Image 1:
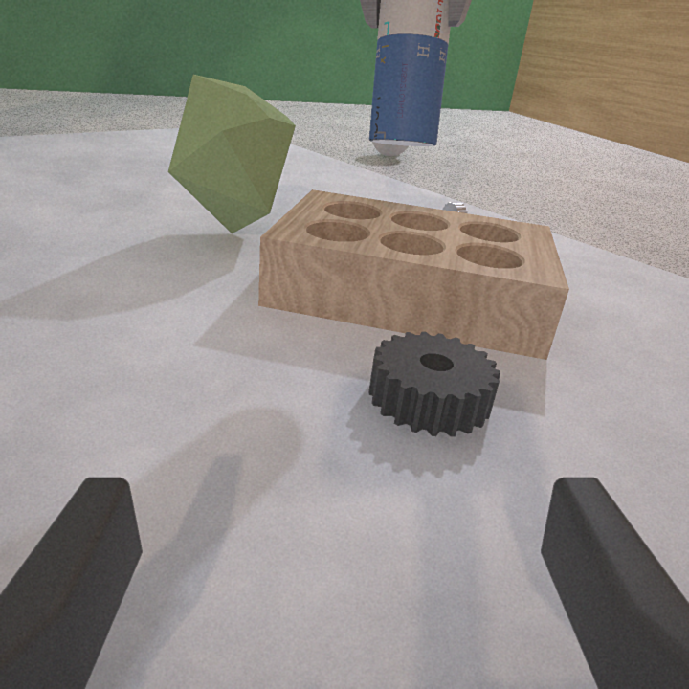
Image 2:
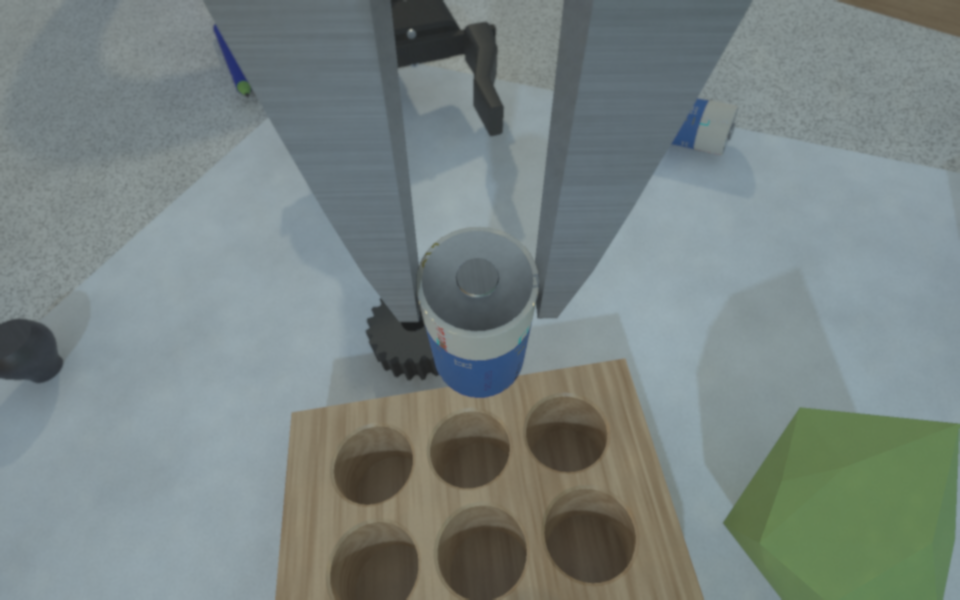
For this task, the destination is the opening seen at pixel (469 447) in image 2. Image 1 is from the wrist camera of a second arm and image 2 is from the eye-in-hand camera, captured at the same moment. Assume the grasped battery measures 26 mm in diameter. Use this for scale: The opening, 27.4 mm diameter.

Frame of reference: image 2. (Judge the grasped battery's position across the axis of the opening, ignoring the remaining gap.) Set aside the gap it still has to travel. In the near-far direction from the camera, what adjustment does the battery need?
Move it nearer the camera.

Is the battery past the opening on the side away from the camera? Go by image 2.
Yes

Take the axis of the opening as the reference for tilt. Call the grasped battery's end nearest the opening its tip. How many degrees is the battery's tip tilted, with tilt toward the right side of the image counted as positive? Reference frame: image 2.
-2°

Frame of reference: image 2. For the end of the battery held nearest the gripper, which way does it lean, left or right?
right

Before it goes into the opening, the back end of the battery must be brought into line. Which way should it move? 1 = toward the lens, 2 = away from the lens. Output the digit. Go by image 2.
2

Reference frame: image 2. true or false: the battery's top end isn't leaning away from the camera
true
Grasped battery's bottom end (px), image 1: [402, 143]
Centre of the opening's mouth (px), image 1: [412, 242]
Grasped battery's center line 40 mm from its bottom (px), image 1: [414, 28]
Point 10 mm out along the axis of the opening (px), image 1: [415, 219]
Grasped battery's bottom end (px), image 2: [479, 354]
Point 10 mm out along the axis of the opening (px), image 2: [465, 435]
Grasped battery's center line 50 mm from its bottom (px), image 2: [477, 279]
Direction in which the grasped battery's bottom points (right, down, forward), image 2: [0.00, 0.40, 0.92]
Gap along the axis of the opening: 41.6 mm
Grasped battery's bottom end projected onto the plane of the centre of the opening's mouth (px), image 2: [492, 416]
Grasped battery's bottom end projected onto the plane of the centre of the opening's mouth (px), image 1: [388, 246]
